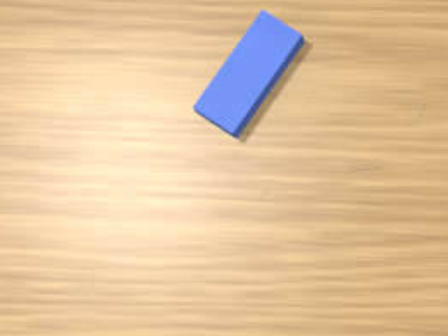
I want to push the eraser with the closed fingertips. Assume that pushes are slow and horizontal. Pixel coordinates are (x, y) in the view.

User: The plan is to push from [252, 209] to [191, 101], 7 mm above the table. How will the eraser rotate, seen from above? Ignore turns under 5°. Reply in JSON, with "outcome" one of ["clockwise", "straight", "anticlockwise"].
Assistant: {"outcome": "clockwise"}
